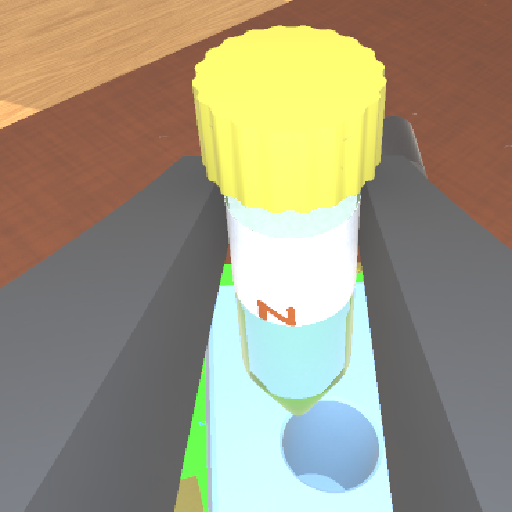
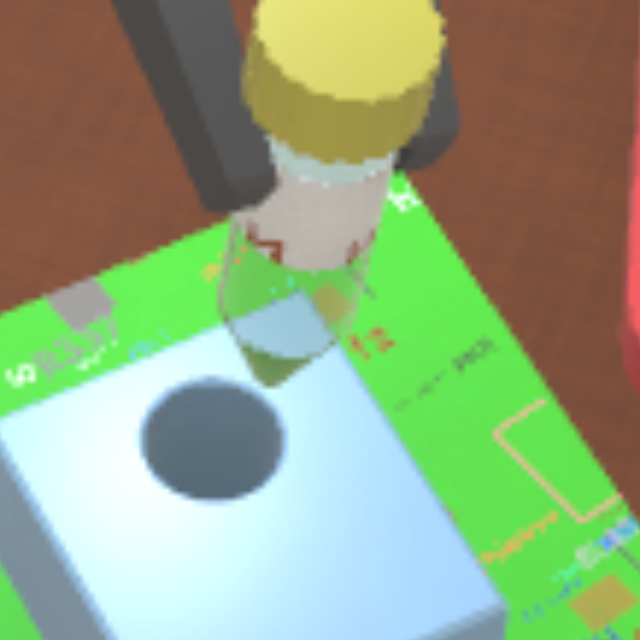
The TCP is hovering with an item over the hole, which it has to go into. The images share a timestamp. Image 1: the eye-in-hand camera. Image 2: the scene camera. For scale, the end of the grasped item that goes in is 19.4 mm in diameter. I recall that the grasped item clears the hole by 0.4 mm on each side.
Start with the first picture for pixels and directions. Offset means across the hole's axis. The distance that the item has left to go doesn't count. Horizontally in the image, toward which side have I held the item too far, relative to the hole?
The left.

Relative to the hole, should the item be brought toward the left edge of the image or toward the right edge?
It should be brought toward the right edge.

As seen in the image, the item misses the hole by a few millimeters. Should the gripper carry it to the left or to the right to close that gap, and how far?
To the right, 8 mm

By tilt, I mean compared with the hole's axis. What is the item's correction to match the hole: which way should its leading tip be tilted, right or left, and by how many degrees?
Left, 6 degrees

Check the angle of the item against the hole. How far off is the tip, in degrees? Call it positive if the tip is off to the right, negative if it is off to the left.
+6°

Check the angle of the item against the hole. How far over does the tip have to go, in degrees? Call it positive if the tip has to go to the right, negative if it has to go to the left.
-6°
